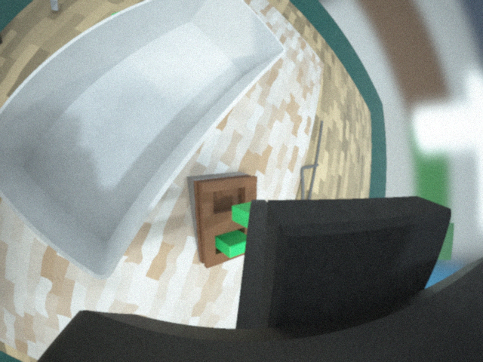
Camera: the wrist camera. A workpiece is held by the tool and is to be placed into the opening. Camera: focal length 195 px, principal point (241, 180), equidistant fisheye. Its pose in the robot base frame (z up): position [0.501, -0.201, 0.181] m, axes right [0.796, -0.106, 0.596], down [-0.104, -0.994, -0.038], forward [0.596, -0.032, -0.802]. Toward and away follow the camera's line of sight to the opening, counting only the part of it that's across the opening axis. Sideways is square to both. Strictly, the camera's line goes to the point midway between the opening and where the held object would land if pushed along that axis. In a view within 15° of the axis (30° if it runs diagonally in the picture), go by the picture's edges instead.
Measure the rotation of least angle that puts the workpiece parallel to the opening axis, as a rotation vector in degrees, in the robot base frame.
[0, 0, 0]

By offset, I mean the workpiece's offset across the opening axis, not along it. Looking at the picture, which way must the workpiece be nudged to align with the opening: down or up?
Up

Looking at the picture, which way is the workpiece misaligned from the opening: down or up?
Down

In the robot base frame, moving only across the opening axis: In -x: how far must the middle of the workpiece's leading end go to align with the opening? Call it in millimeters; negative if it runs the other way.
-0.3

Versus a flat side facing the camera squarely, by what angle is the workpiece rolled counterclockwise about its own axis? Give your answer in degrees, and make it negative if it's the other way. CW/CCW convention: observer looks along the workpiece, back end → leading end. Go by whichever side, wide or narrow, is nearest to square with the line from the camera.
29

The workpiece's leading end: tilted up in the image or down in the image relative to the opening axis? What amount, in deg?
0 degrees

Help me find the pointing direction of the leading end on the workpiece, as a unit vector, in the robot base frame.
[0.00, 0.19, -0.98]

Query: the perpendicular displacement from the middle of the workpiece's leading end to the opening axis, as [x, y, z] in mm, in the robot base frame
[0.3, 2.7, 0.5]
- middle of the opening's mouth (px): (230, 200)
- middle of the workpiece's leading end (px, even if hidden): (244, 209)
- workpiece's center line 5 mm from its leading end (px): (248, 211)
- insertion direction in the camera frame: [-0.61, -0.15, 0.78]
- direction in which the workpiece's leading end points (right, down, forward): [-0.61, -0.15, 0.78]
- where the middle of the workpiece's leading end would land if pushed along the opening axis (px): (229, 203)
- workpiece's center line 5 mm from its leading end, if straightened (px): (248, 211)
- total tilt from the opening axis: 0 degrees
